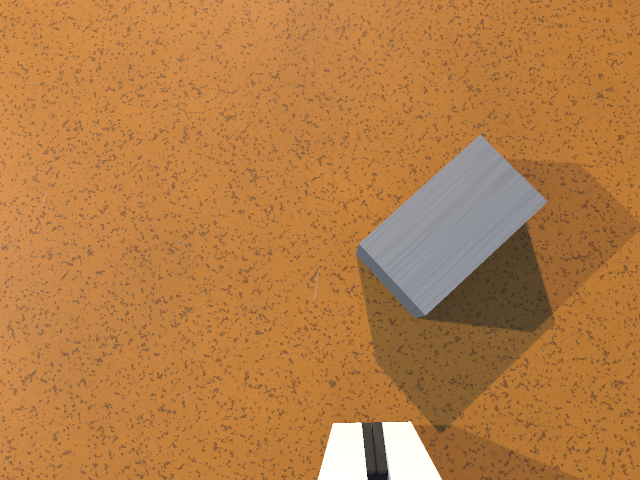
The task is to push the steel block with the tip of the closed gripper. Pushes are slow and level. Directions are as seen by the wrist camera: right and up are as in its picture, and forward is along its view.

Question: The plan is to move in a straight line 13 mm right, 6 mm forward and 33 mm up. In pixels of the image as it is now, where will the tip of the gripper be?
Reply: [420, 292]

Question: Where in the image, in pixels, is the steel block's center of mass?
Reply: [446, 229]

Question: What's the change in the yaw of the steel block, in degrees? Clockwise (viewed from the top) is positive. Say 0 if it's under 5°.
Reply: 0

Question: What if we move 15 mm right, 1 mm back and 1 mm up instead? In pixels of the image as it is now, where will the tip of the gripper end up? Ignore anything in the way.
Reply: [434, 427]
